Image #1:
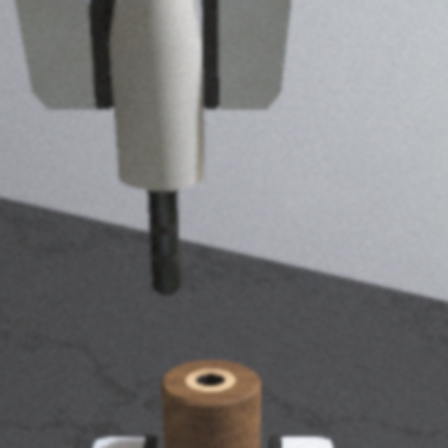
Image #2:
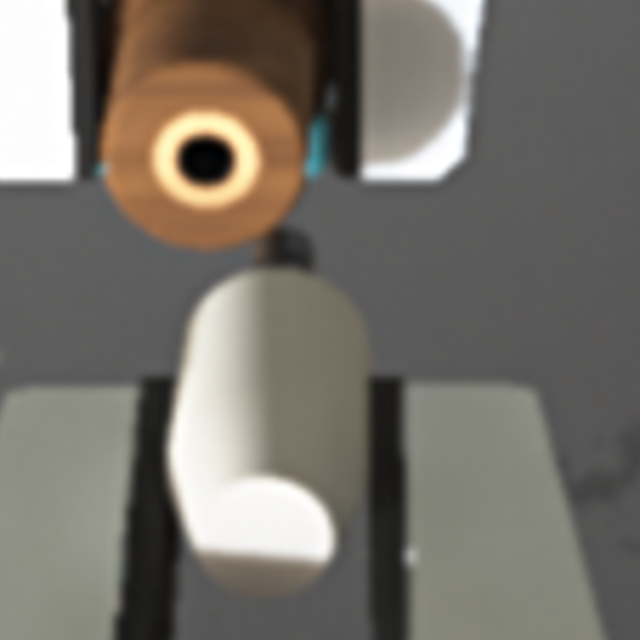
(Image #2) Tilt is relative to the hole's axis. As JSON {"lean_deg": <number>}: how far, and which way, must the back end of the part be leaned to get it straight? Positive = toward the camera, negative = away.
{"lean_deg": -4.1}
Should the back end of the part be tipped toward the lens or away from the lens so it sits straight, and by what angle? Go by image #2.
Away from the lens, 4.1°
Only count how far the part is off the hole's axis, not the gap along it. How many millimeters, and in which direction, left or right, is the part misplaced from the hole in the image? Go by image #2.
5.1 mm, right
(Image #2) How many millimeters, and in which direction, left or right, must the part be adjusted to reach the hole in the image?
5.1 mm, left
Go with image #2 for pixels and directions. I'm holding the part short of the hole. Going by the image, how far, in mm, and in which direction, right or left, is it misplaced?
5.1 mm, right
